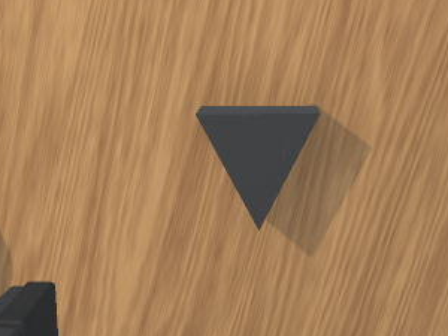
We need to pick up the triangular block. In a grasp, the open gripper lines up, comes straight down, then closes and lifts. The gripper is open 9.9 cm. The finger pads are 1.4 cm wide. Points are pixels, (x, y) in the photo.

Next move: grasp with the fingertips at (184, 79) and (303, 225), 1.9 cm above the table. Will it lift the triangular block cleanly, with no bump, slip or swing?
Yes.
